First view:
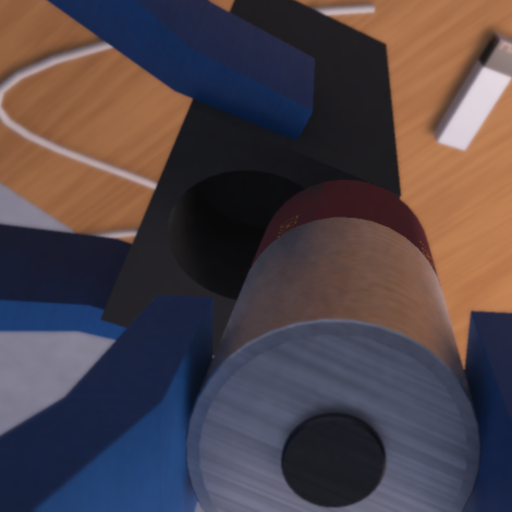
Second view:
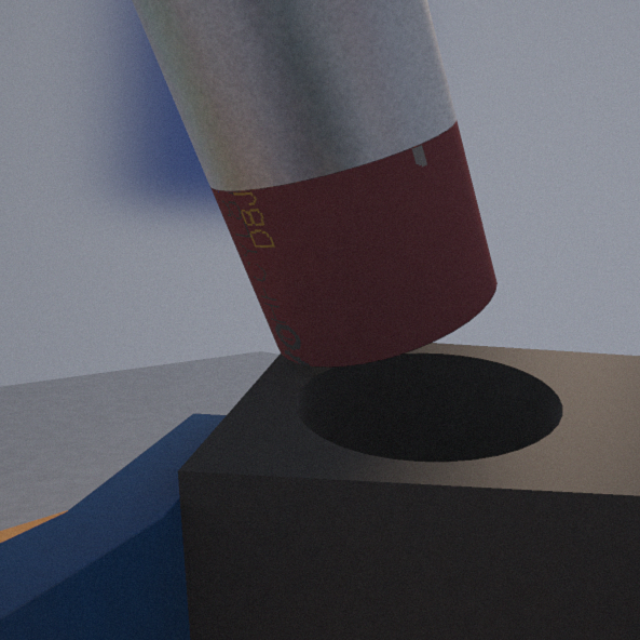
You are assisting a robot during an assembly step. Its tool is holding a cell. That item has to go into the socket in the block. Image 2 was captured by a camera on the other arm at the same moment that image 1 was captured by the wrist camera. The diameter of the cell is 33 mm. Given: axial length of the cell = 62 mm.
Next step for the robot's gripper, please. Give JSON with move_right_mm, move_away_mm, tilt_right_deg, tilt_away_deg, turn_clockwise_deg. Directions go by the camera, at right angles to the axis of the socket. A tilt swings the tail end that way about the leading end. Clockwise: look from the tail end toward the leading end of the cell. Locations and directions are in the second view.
{"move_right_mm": 6.3, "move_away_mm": -17.6, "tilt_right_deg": 18, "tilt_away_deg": 7, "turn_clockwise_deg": 0}
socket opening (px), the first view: (252, 240)
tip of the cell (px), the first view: (345, 261)
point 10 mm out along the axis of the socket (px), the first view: (246, 273)
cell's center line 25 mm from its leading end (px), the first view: (342, 317)
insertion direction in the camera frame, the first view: [-0.03, -0.55, 0.83]
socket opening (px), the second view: (432, 398)
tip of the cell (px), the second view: (389, 309)
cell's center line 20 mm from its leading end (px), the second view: (345, 178)
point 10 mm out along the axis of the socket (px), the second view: (436, 323)
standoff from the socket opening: 6 mm
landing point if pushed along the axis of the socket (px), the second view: (388, 350)
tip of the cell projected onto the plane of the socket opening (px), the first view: (345, 240)
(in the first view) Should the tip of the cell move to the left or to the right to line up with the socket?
left
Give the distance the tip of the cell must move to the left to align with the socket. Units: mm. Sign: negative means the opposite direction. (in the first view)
19
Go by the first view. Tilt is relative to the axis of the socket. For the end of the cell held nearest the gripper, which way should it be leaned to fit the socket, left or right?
right
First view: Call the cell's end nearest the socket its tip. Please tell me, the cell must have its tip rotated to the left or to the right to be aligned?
To the left.
